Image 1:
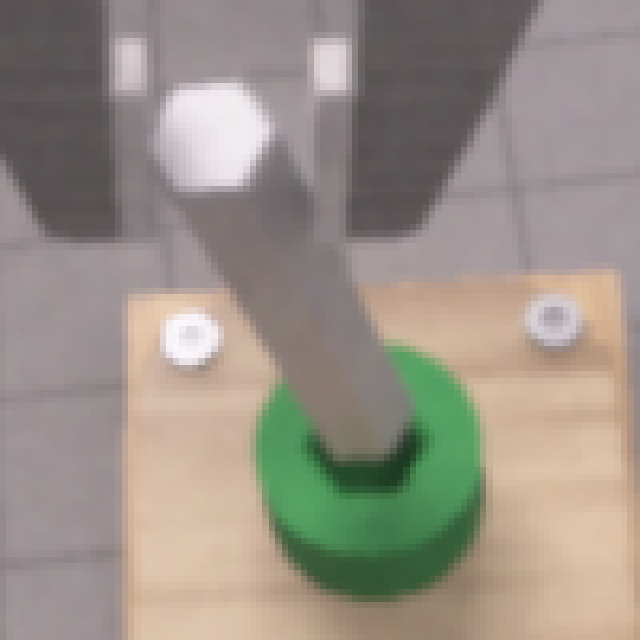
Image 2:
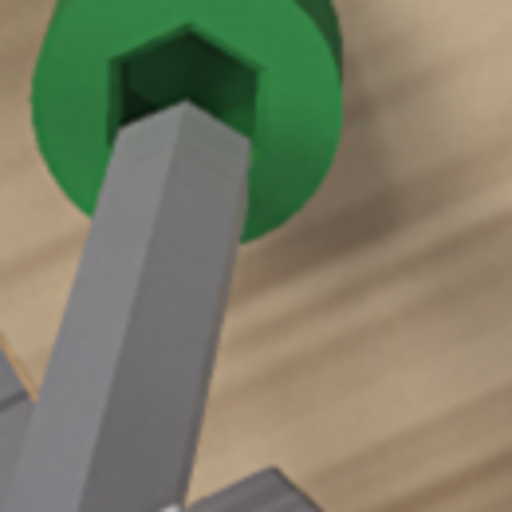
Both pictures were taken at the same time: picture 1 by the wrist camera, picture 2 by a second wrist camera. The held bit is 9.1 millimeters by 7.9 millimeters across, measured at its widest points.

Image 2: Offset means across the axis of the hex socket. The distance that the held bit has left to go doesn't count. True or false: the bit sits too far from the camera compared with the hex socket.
True

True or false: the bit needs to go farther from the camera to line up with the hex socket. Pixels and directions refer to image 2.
False

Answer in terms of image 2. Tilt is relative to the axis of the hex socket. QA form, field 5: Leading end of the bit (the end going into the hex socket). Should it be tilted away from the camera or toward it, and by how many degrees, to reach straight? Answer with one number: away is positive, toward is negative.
8°

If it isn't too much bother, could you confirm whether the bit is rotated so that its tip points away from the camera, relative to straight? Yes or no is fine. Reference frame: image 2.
No

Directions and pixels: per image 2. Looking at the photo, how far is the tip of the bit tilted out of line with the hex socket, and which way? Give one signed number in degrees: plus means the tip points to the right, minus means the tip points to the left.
3°

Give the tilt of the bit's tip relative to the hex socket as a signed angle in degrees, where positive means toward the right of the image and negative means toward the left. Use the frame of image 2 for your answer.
+3°
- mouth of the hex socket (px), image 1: (368, 445)
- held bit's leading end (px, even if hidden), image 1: (362, 413)
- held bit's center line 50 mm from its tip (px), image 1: (231, 178)
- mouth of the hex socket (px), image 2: (187, 108)
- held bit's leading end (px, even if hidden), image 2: (185, 164)
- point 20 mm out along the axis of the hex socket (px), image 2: (170, 219)
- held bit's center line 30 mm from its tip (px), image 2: (118, 425)
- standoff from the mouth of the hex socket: 8.6 mm
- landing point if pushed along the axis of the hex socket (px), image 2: (192, 119)
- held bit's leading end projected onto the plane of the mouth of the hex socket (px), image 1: (367, 453)

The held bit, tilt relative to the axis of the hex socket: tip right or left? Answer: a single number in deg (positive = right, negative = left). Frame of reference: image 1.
7

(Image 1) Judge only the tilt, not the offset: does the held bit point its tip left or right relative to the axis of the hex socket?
right
